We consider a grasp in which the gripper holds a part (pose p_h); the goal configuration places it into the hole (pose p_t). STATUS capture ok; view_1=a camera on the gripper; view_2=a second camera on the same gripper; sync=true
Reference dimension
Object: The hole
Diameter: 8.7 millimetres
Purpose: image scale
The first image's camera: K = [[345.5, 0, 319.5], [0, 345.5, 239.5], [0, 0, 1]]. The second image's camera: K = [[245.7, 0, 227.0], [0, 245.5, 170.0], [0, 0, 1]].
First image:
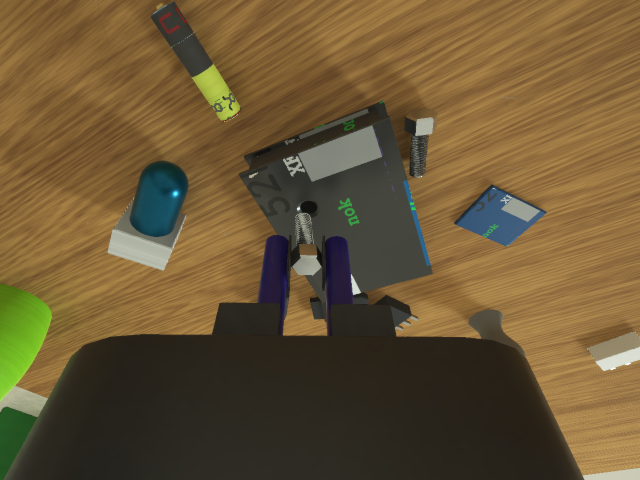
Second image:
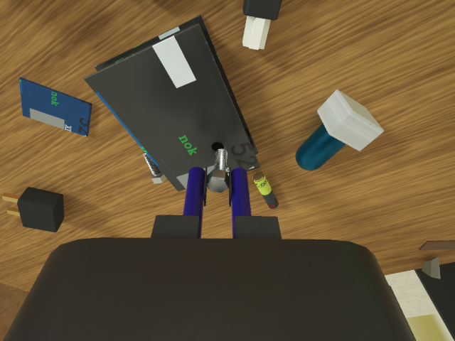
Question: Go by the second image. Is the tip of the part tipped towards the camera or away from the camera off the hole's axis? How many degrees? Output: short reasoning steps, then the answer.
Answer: Tip at (221, 153)
30 mm back along its center line: (217, 184)
If it were straight, that would be at (221, 186)
The difference has a component of 1.3 px towards the camera
At about 1.15 px/mm, that's 1.3 / 1.15 = 1.1 mm
Its tail end leans asin(1.1 / 30) = 2° that way, so its tip points away from the camera
=> away, 2°

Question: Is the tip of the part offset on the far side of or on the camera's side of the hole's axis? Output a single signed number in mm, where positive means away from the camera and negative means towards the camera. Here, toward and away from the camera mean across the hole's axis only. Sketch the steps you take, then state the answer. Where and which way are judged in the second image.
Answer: The second image: tip at (221, 153), hole at (217, 147)
The first image: tip at (302, 218), hole at (308, 208)
Let g be the gap along the axis, d the offset away from the second image's camera, and s the offset to the right in the second image
s ≈ 2.9 mm
In the second image it looks 3.4 mm out along the axis: 0.63 g + 0.78 d - 0.01 s = 3.4
In the first image it looks 4.6 mm out along the axis: 0.61 g - 0.79 d = 4.6
Solving: g = 6.5 mm, d = -0.8 mm
=> -0.8

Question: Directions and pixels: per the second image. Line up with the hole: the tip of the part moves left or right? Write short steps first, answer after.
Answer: Tip at (221, 153), hole at (217, 147)
Gap along the axis ≈ 6.5 mm
Pushed straight in, it lands at (221, 147)
Its miss has a component of 4.1 px right
Scale that way ≈ 1.44 px/mm
Offset = 4.1 / 1.44 = 2.8 mm
=> left

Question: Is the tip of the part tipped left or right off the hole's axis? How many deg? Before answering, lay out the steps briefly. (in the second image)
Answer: Tip at (221, 153)
30 mm back along its center line: (217, 184)
If it were straight, that would be at (221, 186)
The difference has a component of 4.1 px left
At about 1.71 px/mm, that's 4.1 / 1.71 = 2.4 mm
Its tail end leans asin(2.4 / 30) = 5° that way, so its tip points right
=> right, 5°
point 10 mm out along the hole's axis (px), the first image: (308, 221)
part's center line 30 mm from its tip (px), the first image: (306, 265)
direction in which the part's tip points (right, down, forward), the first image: [-0.09, -0.70, 0.71]
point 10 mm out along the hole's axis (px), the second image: (217, 157)
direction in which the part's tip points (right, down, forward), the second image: [0.06, -0.67, 0.74]
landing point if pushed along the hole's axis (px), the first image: (303, 210)
